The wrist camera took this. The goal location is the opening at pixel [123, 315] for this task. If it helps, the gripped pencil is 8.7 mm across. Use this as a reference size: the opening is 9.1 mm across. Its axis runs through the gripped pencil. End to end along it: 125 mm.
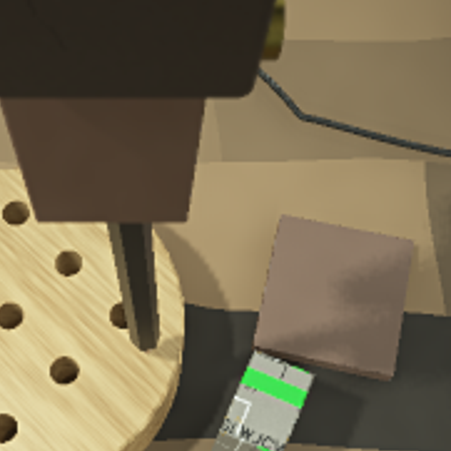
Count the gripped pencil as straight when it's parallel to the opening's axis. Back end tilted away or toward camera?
away
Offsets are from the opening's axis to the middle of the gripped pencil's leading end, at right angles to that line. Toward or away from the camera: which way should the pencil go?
Away from the camera
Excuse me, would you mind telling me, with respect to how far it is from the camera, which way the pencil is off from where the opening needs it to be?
Too near the camera
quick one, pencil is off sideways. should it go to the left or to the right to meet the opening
to the left
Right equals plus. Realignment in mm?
-5.9 mm
